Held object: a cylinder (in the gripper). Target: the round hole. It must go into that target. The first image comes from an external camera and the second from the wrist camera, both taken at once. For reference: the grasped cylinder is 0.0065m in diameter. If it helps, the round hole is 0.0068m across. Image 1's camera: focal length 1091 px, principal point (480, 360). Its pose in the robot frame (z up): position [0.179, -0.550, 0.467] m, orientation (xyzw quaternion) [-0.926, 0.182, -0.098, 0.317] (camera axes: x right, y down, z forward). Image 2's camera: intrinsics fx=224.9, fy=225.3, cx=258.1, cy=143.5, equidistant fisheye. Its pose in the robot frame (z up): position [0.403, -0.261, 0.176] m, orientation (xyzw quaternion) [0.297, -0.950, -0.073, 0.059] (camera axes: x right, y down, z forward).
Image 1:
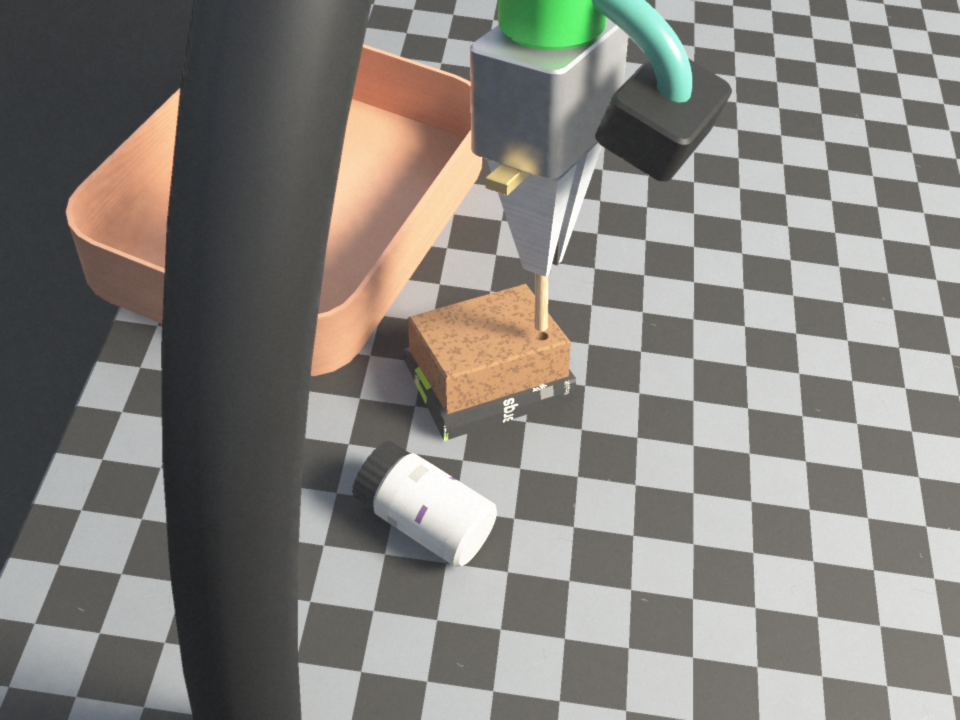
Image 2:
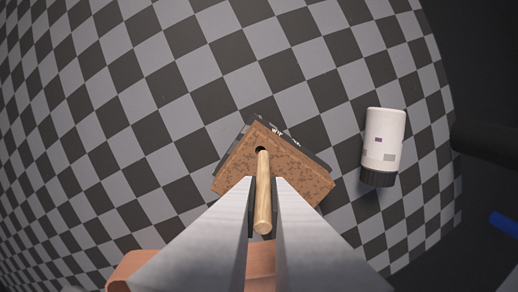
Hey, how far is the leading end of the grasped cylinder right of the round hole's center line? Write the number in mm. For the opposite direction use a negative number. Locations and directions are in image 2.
2.0
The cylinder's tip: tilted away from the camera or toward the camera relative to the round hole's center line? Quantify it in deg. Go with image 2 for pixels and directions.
1° toward
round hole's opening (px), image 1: (542, 336)
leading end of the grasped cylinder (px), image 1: (540, 327)
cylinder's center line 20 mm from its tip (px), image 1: (541, 297)
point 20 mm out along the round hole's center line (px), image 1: (543, 305)
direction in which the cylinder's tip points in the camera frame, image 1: [0.03, 0.74, 0.67]
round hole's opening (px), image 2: (260, 150)
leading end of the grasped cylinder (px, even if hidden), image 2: (263, 154)
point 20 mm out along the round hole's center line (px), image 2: (259, 163)
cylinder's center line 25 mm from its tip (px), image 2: (263, 174)
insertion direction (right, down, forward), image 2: [0.04, -0.32, 0.95]
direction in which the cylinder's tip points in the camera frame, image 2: [0.02, -0.34, 0.94]
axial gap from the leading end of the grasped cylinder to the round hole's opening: 7.1 mm
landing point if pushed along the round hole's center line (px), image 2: (263, 150)
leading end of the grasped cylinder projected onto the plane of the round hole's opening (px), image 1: (540, 338)
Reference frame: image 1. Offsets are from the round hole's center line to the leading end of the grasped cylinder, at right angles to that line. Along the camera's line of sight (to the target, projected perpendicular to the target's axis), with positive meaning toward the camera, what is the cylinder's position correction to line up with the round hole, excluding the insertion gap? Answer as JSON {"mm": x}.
{"mm": -1.9}
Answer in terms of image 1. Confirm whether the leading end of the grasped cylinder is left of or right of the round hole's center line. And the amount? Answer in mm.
0.8 mm left
